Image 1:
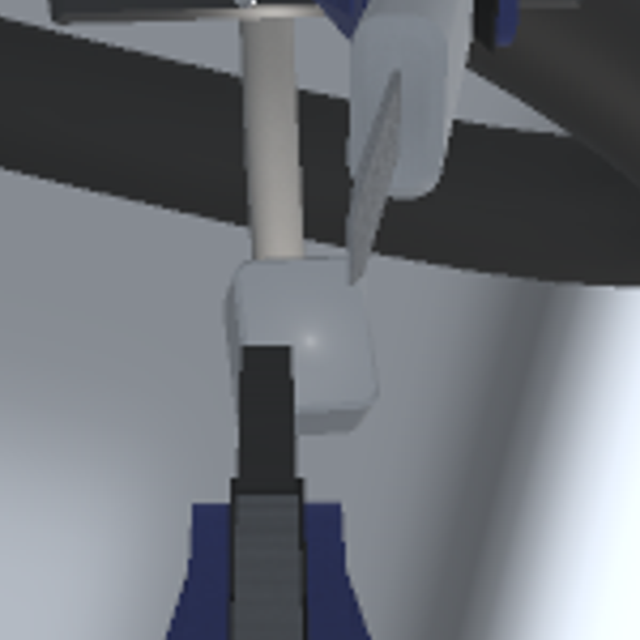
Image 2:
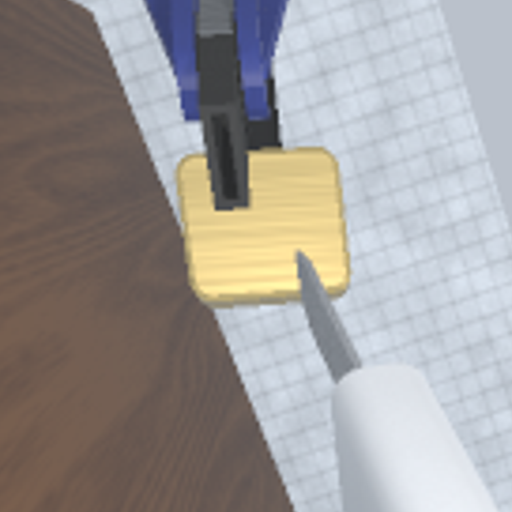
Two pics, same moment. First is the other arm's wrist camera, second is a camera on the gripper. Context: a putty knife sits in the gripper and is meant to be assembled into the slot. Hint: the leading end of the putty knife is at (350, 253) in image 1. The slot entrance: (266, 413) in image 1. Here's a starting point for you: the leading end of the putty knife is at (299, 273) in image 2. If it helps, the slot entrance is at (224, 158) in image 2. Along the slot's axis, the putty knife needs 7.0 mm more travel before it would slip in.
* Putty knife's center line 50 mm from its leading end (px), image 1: (396, 109)
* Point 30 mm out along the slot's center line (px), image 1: (266, 301)
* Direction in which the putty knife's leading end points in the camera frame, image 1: [-0.15, 0.53, -0.84]
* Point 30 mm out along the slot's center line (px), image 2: (227, 248)
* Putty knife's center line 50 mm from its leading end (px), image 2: (383, 448)
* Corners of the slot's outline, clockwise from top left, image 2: (210, 116), (226, 115), (238, 199), (223, 200)
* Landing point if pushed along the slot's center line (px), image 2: (297, 253)
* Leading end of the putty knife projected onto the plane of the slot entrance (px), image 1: (353, 278)
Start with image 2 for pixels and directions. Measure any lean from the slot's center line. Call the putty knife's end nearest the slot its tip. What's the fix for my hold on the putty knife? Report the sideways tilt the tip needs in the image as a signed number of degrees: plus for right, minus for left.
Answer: 9°
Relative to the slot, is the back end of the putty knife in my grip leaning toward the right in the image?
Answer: Yes
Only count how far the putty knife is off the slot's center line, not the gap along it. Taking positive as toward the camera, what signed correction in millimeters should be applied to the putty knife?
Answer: +14 mm
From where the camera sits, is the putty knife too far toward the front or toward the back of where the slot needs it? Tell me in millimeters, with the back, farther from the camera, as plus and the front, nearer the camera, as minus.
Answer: +14 mm
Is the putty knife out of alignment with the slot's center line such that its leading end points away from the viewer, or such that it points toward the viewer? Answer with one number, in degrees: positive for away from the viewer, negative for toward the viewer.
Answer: 0
